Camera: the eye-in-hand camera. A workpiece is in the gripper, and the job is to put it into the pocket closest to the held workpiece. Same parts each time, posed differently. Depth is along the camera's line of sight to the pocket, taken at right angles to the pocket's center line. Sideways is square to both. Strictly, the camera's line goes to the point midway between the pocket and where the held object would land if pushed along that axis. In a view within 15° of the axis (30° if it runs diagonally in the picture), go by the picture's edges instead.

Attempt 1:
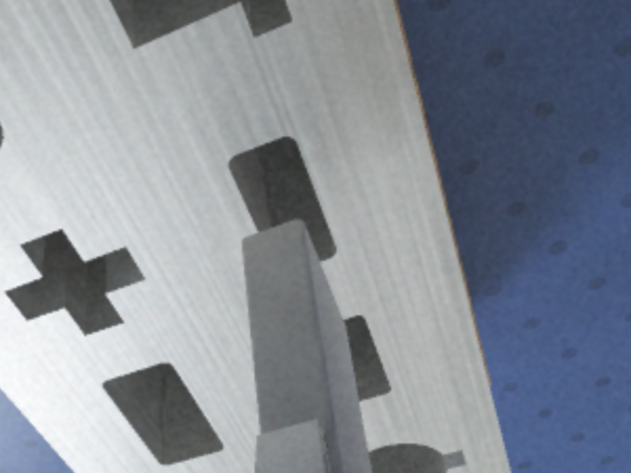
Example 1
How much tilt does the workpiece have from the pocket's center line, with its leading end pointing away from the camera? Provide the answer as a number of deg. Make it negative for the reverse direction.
0

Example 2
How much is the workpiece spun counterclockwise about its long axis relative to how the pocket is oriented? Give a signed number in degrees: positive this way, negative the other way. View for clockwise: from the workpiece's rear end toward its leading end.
0

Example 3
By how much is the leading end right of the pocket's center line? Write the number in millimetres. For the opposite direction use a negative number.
0.0

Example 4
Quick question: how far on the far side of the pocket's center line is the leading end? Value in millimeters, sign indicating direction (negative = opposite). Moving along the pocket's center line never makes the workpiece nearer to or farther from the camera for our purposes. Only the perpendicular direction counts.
0.0

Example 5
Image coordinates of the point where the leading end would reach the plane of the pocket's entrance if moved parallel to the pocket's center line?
[284, 209]

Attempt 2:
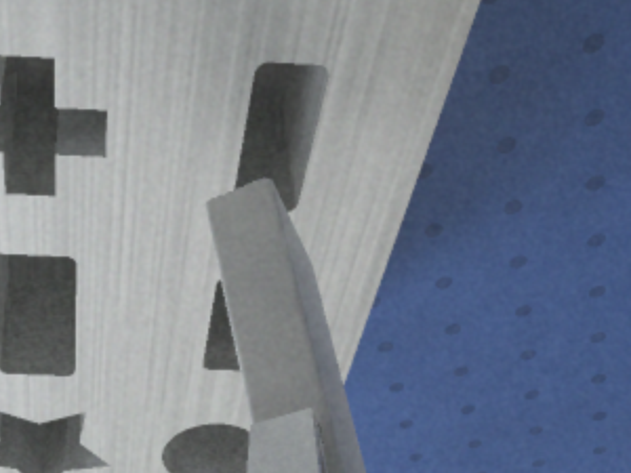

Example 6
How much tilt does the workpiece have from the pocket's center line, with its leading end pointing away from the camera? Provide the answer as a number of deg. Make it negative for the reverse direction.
-15

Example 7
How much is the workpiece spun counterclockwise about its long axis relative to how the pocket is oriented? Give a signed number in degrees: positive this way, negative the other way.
28

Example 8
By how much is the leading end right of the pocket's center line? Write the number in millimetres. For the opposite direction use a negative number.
-4.7

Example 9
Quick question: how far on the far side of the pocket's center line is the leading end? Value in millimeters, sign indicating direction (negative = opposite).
-1.7

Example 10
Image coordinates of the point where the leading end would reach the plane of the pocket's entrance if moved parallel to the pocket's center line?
[250, 139]

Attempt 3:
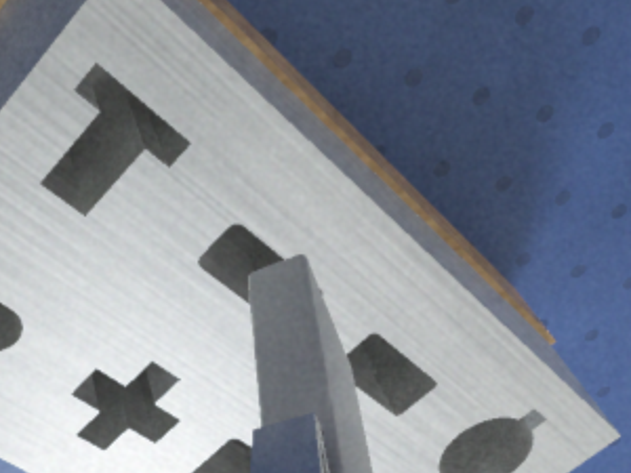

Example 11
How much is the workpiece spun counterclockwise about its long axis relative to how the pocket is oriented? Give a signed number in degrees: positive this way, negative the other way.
-22

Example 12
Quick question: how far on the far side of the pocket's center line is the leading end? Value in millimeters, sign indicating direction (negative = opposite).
-13.5

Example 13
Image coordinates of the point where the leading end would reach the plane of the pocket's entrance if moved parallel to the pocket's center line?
[253, 223]
